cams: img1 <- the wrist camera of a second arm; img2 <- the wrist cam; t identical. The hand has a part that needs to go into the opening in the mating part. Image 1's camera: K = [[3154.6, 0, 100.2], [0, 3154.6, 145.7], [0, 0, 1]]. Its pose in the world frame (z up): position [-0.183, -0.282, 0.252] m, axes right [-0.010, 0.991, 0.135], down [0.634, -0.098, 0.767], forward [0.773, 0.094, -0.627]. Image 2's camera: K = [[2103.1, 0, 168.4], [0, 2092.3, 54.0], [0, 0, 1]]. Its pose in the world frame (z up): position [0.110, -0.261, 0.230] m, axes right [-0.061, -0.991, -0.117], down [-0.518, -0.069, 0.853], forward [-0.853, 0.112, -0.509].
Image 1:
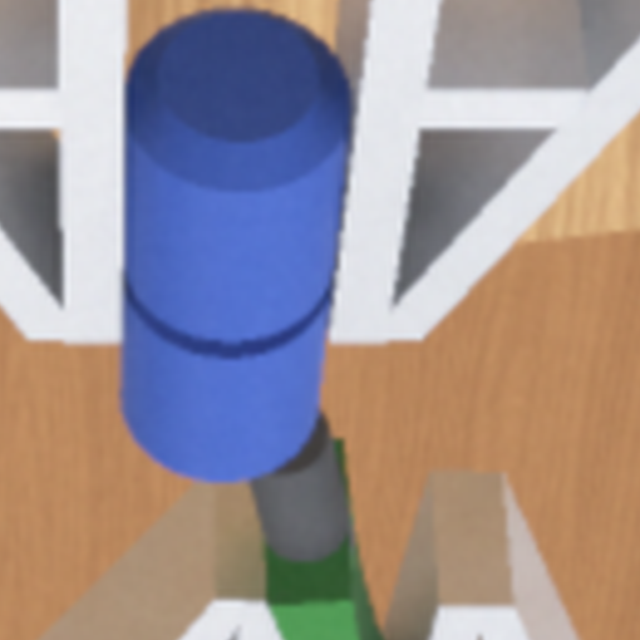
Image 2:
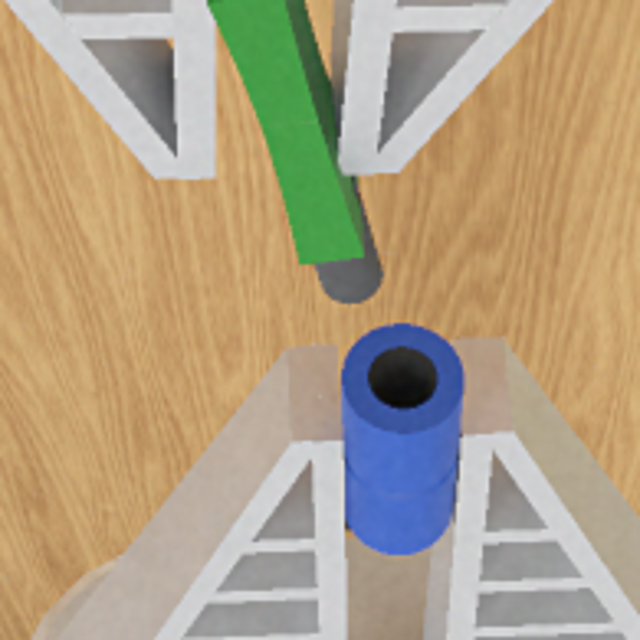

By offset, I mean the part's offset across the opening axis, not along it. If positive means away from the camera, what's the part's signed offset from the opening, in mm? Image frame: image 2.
+3.3 mm
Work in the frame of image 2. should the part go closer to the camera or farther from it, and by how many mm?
closer to the camera, 3.3 mm
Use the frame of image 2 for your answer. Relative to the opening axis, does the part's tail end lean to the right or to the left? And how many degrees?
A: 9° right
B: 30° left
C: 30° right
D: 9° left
D
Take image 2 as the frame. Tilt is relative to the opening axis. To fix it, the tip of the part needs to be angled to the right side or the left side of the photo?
It needs to be angled to the left side.
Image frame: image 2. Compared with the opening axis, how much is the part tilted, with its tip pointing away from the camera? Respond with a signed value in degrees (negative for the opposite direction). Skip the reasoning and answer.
-2
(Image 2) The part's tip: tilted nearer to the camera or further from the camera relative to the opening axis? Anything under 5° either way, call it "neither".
neither
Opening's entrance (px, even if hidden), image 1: (219, 394)
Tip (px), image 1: (284, 434)
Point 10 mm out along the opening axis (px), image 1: (213, 490)
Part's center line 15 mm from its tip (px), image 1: (313, 552)
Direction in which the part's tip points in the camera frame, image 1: [-0.16, -0.53, -0.83]
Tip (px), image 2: (352, 278)
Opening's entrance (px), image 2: (402, 377)
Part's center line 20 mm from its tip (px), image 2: (305, 135)
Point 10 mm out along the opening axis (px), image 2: (405, 319)
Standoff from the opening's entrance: 10.5 mm
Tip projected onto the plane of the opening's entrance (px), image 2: (352, 340)
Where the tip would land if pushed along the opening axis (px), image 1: (293, 332)
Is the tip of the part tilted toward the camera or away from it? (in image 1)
toward
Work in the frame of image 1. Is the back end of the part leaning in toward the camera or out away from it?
away
